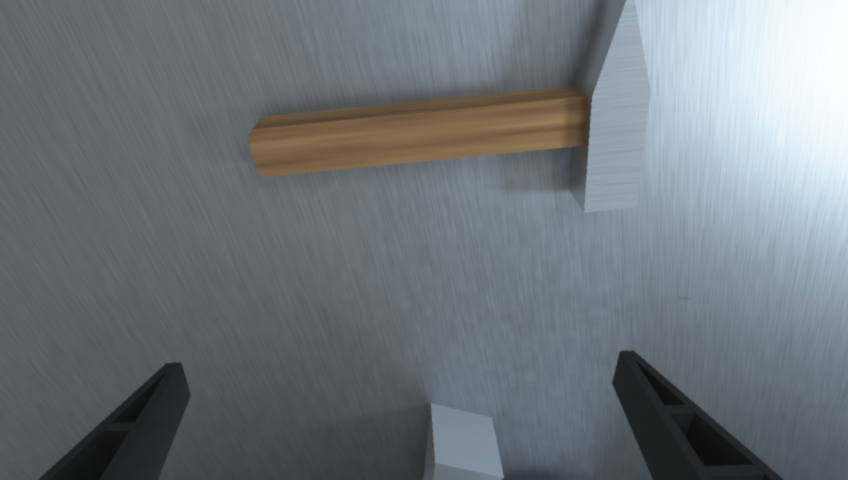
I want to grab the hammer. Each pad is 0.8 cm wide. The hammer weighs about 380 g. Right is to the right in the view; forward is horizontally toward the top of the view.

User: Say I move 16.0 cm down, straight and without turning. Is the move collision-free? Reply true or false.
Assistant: false

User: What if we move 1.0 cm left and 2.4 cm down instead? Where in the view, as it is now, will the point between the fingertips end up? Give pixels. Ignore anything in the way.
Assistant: (360, 300)

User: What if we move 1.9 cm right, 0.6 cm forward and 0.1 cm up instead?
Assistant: (507, 350)
